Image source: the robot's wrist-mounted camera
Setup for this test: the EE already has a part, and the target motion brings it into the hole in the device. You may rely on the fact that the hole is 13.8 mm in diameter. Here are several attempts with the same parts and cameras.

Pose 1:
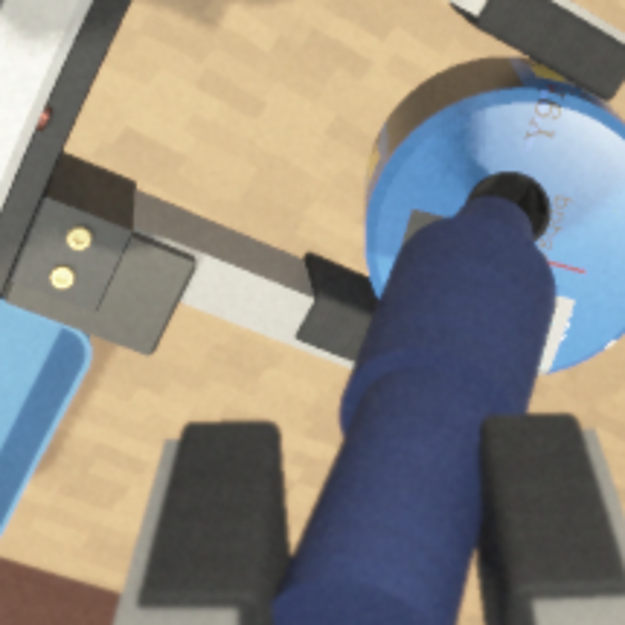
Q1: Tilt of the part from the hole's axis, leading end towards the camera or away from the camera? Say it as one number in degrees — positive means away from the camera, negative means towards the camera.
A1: 0

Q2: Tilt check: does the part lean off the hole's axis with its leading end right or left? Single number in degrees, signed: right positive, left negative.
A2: 14

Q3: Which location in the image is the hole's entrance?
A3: [507, 213]

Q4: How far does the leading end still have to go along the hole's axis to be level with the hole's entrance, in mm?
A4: 12.7 mm

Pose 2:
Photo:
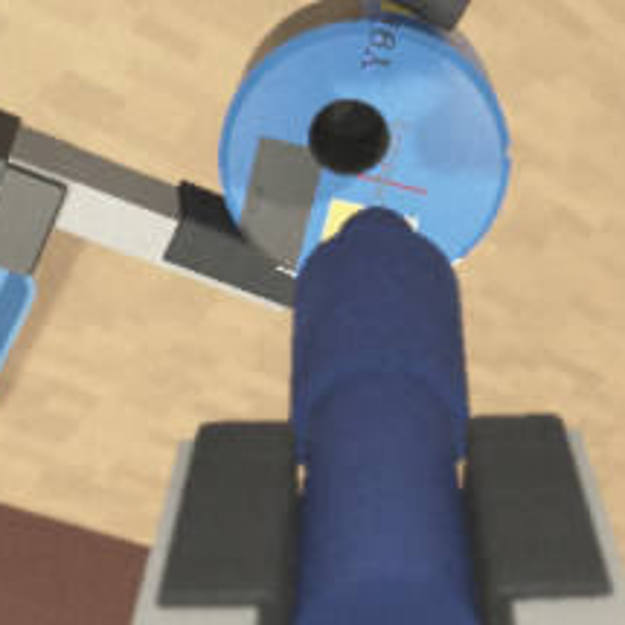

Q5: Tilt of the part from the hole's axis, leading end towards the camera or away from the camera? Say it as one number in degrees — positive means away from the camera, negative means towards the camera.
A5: 0

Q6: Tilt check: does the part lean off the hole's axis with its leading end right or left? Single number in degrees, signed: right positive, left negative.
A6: 0

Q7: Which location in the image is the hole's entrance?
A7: [349, 137]

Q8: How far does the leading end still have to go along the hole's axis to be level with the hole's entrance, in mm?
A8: 29.4 mm

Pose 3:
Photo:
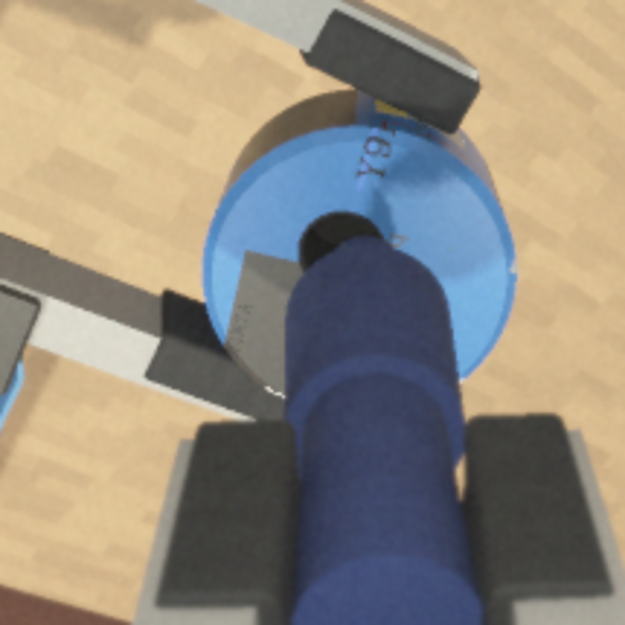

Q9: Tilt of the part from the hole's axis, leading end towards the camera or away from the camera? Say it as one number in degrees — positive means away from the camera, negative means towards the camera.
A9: 2

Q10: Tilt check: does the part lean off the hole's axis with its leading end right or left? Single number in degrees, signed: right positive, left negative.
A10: -1

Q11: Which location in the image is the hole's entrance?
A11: [342, 252]

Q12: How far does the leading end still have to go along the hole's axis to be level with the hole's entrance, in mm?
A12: 6.4 mm

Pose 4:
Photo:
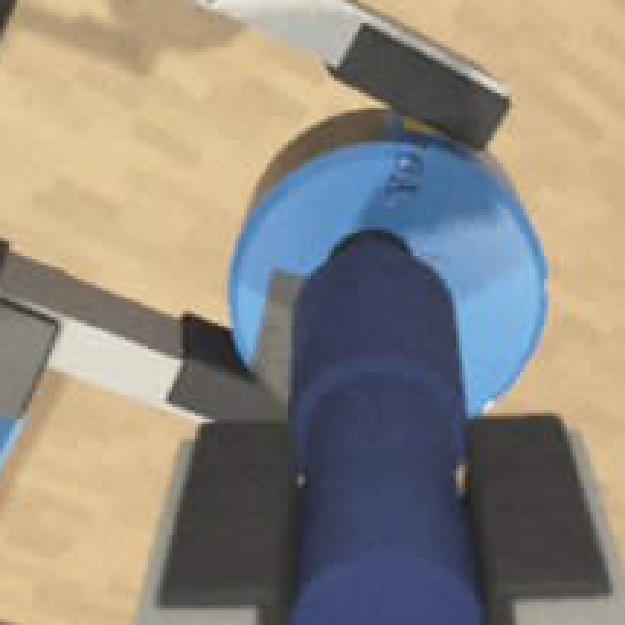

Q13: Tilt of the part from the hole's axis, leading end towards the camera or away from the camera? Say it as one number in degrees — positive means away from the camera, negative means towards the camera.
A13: 0

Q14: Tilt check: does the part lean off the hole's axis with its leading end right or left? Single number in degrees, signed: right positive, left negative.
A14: 0

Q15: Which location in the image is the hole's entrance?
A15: [371, 271]

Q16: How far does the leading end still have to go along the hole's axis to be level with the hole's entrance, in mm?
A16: 1.3 mm

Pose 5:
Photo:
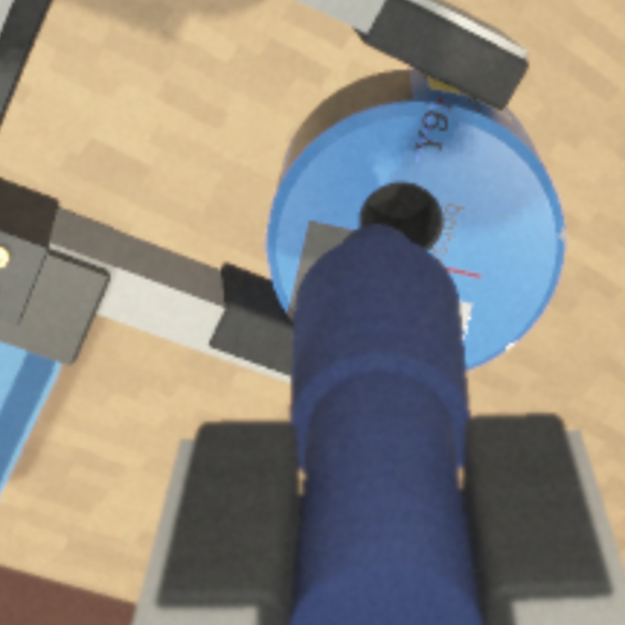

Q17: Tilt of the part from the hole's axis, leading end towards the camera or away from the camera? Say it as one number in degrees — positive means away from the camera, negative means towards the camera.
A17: 0

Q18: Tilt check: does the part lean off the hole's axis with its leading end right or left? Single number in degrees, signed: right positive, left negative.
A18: 0

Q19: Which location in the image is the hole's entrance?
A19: [401, 221]

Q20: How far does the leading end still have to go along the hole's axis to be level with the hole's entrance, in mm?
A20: 18.3 mm

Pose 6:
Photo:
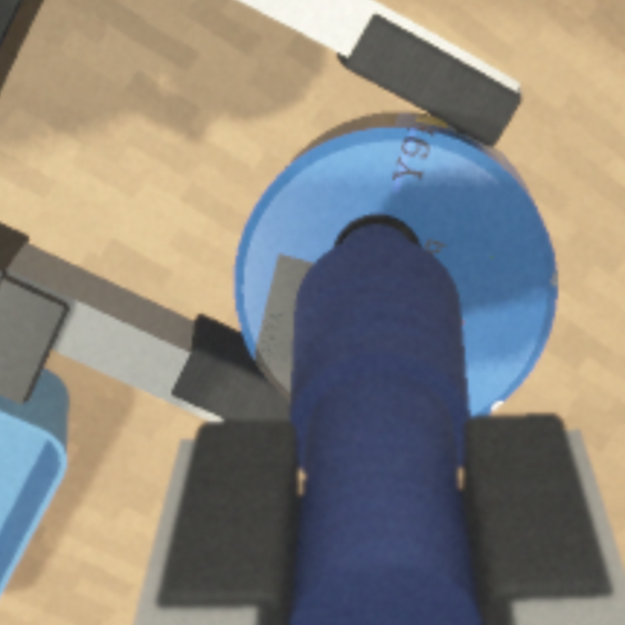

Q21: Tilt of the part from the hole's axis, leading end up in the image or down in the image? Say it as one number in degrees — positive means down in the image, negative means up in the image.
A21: -9

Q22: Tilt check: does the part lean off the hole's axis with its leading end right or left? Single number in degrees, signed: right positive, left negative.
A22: -3

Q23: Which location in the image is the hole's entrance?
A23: [377, 258]

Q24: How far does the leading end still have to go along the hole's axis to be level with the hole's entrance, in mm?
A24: Can't tell exactly when looking along the axis: about 0 to 5 mm. A side view would help.

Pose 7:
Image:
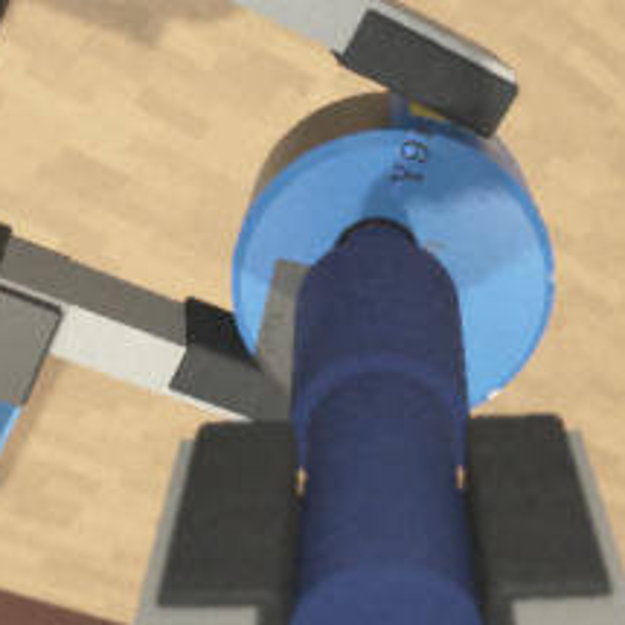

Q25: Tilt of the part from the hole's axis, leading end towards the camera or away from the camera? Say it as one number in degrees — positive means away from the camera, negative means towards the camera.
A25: 0

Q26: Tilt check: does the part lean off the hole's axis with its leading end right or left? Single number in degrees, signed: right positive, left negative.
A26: 0

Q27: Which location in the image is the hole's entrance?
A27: [376, 260]

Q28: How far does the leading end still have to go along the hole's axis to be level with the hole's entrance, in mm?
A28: 0.1 mm

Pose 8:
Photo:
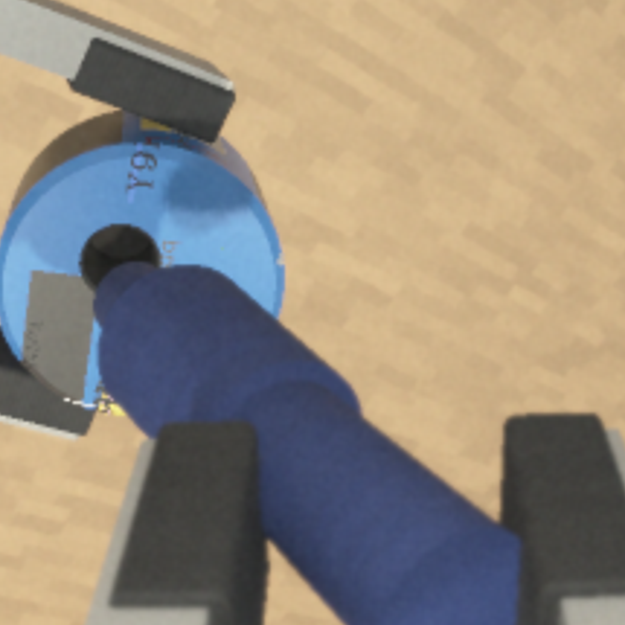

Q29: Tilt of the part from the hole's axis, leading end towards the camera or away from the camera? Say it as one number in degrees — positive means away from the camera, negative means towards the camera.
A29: 3

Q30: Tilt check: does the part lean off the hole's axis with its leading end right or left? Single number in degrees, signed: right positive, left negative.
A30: -19

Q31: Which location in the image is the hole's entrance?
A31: [120, 262]

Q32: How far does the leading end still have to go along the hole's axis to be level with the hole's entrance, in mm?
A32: 26.2 mm
